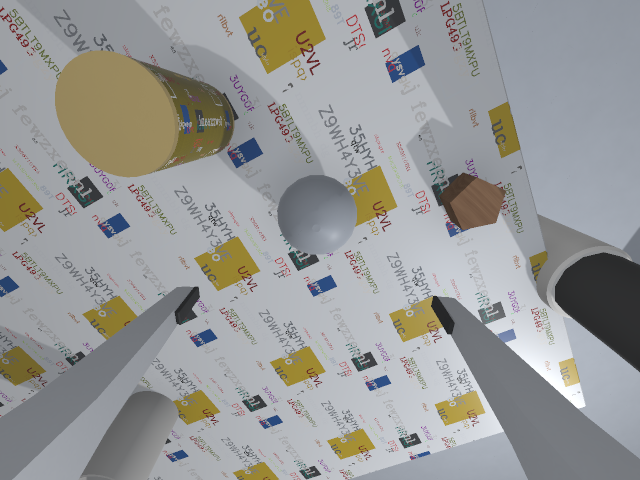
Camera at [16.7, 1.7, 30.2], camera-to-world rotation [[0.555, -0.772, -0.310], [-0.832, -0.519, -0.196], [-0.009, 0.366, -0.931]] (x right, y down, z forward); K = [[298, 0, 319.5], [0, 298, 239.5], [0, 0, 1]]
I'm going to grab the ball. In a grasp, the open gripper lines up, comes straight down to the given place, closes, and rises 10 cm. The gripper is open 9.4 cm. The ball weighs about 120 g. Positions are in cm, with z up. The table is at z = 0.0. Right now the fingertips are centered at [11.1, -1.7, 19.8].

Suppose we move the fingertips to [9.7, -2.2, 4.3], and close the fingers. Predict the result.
It's held firmly, and lifts cleanly.
